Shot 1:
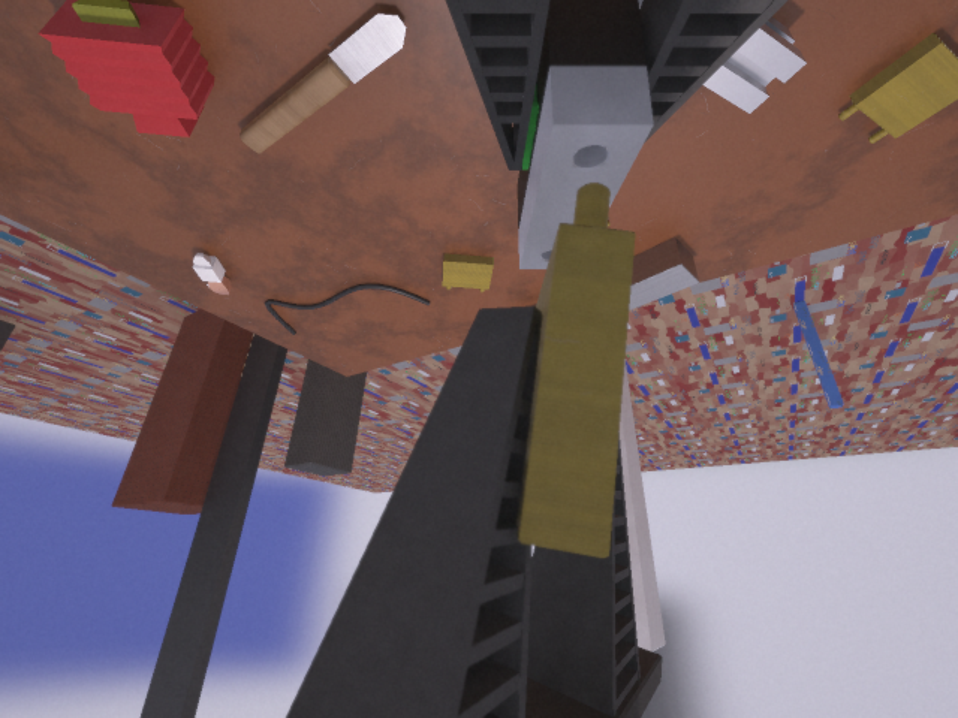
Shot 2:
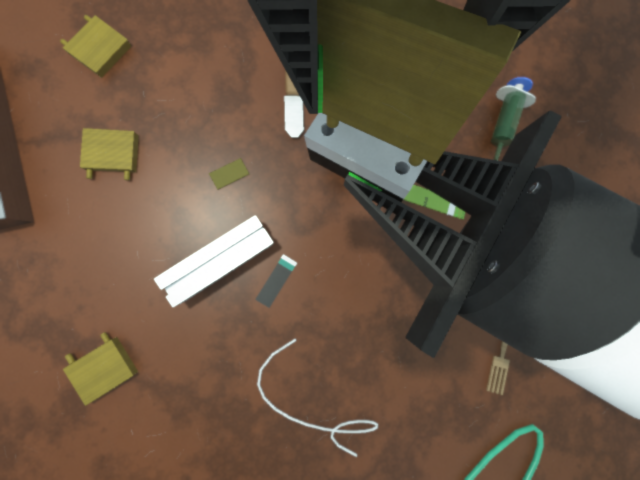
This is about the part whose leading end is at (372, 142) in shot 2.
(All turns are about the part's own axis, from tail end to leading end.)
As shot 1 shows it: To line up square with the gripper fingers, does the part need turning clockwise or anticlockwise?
Anticlockwise

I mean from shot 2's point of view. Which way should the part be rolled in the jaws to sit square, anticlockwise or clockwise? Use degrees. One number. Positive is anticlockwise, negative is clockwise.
29.7

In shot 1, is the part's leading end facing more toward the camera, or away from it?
Away
